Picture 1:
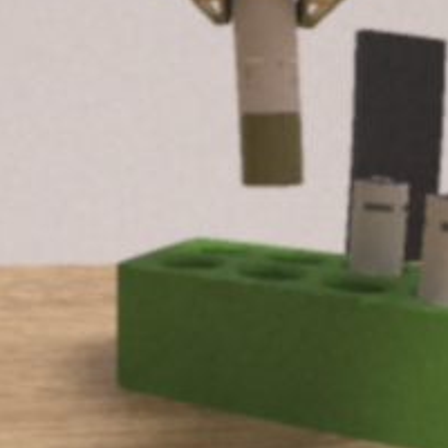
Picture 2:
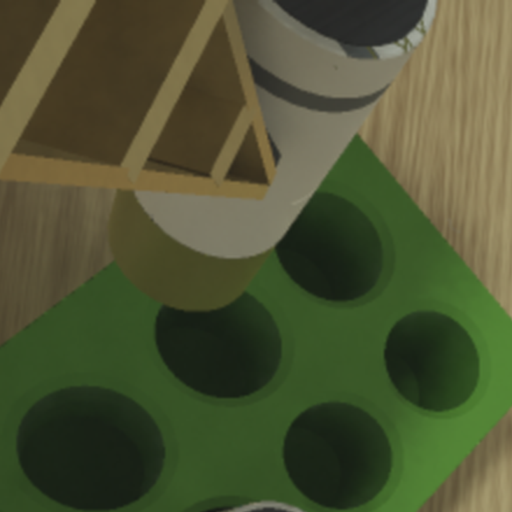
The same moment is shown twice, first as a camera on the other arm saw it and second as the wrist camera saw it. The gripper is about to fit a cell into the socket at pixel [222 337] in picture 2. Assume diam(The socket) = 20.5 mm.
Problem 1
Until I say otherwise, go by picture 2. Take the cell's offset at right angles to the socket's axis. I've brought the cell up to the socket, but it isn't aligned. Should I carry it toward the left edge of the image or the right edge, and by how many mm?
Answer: The right edge, 10 mm
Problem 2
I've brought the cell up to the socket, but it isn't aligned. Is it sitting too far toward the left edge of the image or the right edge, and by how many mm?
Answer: The left edge, 10 mm
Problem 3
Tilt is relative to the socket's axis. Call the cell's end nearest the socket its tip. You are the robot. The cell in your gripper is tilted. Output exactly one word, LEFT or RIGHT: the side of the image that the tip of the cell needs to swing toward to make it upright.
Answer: RIGHT
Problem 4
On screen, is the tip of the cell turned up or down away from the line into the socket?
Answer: down
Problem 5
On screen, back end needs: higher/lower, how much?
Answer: Lower, 4.1°
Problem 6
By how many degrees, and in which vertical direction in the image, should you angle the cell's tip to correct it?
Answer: 4.1° up
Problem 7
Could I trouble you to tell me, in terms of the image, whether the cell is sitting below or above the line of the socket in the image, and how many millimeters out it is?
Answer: Above, 5 mm
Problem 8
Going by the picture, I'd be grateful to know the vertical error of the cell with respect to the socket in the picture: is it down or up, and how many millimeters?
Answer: Up, 5 mm
